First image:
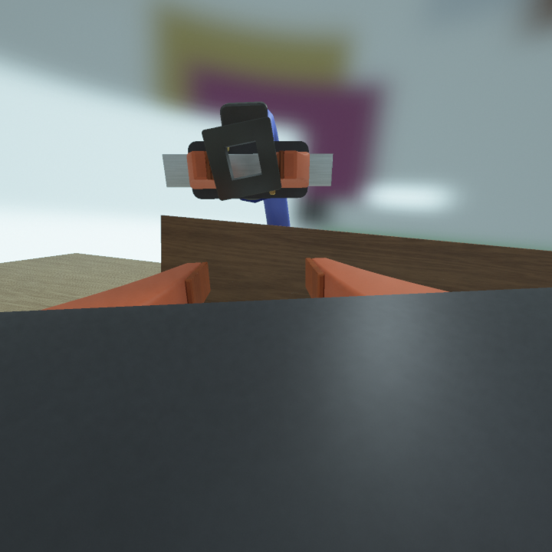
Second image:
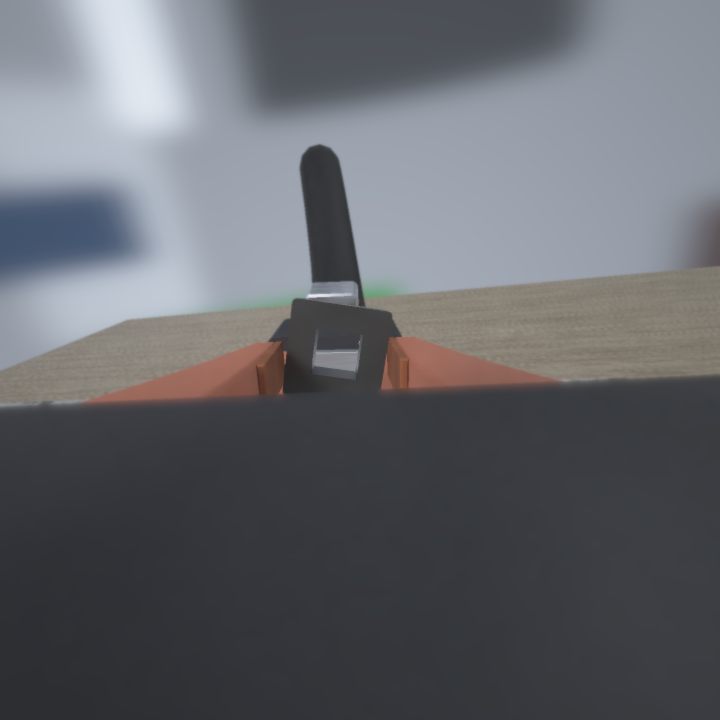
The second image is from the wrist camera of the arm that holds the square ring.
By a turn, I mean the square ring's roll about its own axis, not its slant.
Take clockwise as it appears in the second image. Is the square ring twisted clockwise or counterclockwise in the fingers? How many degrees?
10° clockwise
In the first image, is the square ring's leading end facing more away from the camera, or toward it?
toward
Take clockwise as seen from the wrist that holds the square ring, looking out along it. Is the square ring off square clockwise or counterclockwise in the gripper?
clockwise
